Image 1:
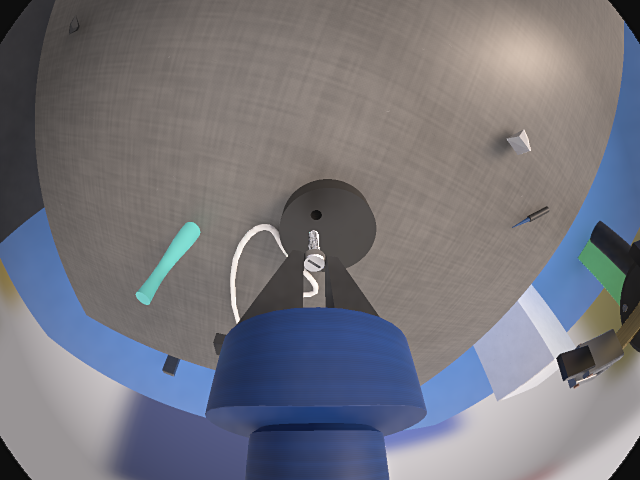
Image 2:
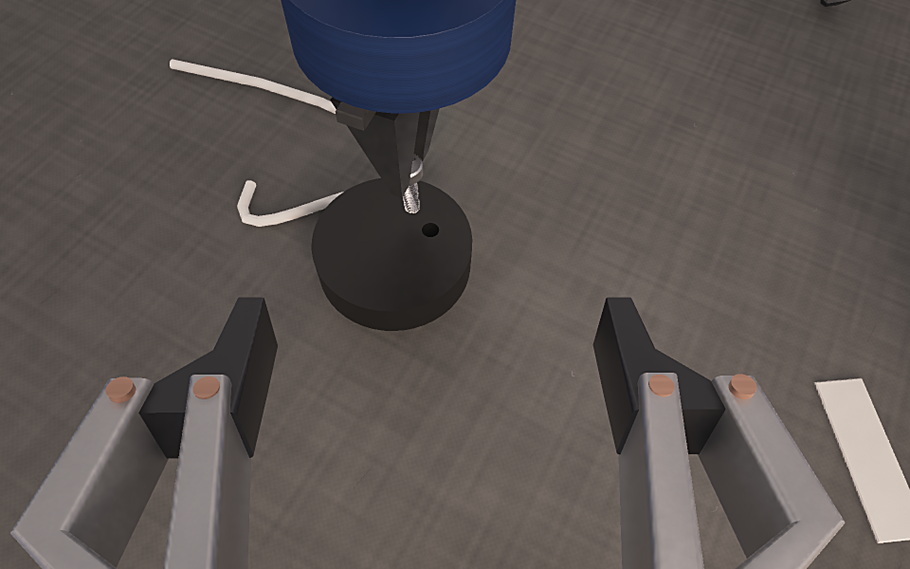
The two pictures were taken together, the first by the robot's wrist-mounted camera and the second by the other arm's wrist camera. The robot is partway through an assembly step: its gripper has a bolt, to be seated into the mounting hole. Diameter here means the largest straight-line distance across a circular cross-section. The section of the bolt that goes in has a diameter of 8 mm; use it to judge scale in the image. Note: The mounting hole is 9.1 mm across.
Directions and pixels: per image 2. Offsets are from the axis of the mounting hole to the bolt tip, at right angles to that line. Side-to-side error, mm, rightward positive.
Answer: -8.8 mm
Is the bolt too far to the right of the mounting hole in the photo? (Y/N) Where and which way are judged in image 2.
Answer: N
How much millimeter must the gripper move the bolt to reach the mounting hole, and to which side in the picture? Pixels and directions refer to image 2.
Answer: 8.8 mm to the right
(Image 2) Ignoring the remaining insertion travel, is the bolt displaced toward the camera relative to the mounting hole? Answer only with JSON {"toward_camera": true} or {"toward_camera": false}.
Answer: {"toward_camera": false}
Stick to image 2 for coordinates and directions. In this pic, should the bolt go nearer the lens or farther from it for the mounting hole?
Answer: Nearer
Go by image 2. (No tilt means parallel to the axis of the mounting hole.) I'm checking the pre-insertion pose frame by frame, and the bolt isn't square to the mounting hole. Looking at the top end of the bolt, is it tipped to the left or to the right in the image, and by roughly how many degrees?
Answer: To the left, about 3.1°
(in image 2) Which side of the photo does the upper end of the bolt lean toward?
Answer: The left.
